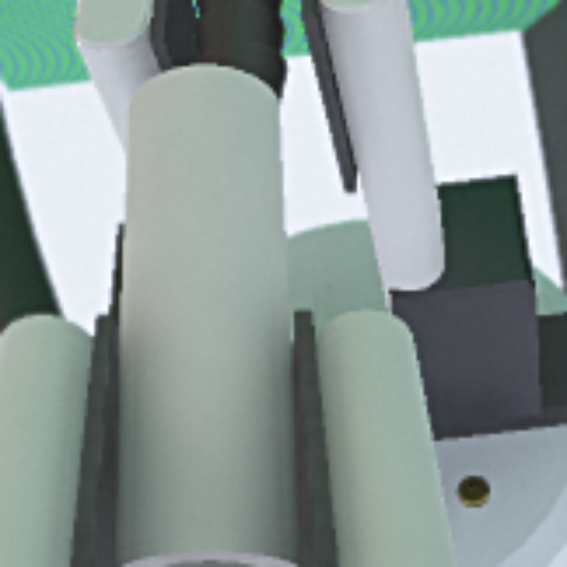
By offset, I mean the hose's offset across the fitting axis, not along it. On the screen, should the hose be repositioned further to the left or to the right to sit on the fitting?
It should be repositioned further to the right.
